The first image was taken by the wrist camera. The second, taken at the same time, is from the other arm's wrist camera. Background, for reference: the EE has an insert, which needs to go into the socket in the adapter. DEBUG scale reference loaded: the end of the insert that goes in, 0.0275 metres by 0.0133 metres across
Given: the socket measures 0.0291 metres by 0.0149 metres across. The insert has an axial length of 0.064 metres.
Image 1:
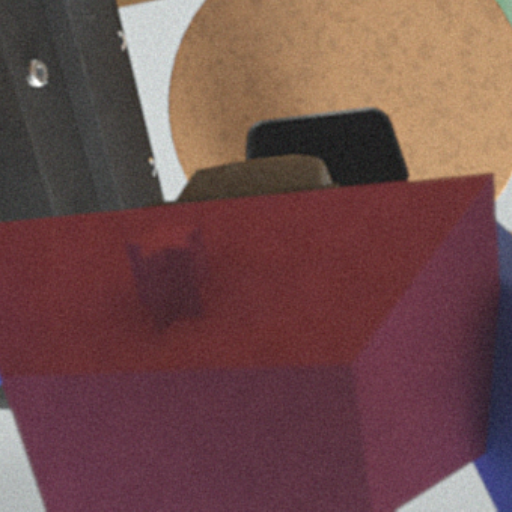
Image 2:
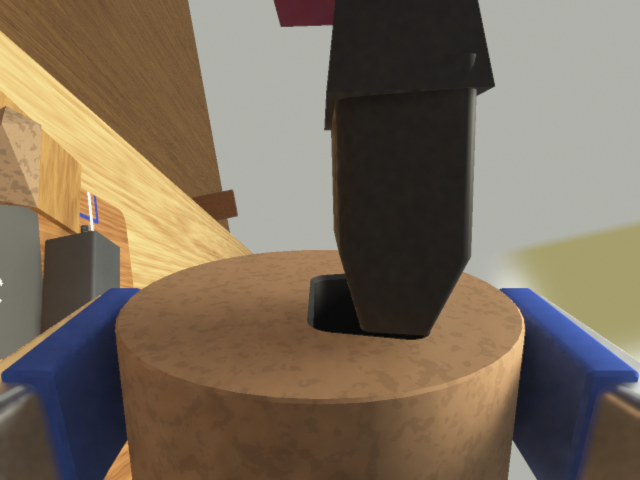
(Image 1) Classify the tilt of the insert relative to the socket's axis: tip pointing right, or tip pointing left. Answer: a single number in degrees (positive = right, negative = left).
-1
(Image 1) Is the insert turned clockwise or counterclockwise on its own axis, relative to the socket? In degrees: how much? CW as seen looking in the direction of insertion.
0°
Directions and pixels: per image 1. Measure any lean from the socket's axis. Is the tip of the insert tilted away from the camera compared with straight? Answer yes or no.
yes
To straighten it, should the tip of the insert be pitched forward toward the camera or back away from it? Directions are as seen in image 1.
The tip should be pitched forward toward the camera.
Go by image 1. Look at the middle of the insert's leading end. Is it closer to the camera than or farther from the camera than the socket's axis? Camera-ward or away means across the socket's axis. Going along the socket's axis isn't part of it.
farther
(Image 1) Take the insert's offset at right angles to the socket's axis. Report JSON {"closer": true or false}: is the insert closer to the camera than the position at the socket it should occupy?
{"closer": false}
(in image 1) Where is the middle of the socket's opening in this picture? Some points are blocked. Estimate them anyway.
(320, 156)
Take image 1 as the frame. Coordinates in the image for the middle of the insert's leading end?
(266, 178)
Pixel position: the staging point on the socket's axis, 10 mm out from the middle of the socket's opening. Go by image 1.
(317, 176)
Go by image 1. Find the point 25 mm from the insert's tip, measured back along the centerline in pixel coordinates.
(248, 238)
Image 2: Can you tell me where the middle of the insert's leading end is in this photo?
(385, 311)
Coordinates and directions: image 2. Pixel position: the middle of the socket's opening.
(358, 297)
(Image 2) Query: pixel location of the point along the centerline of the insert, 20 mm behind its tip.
(385, 163)
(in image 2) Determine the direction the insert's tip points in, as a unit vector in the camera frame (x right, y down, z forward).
[0.03, 0.99, 0.16]
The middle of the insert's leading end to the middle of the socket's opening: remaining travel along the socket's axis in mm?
1.8 mm
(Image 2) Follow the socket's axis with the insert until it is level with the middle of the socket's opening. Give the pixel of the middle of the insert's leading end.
(385, 323)
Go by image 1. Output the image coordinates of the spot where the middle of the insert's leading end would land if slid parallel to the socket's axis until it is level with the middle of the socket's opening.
(268, 174)
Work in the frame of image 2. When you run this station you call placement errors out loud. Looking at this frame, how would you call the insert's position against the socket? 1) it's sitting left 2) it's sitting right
2
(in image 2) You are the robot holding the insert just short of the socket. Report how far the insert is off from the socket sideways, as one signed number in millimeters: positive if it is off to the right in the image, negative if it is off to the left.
+4.1 mm
